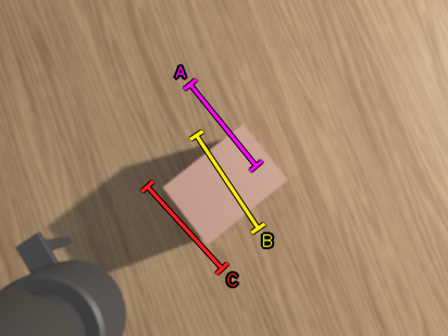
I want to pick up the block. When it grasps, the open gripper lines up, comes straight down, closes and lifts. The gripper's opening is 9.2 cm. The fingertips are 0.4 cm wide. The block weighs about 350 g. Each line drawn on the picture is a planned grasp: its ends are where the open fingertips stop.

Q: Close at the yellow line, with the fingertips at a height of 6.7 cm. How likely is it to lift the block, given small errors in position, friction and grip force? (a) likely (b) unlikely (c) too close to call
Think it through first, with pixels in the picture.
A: Open fingertips: [196, 135] and [258, 228]
Way in: clear.
The fingers overlap it by 1.6 cm from their tips.
Width at the pads: 5.7 cm
Once gripped, the pads press on it about 5° from head-on.
Weight: about 350 g
Center of mass: [226, 183], 0.2 cm horizontally from the middle of where it's gripped
The pads can hold that.
Answer: a
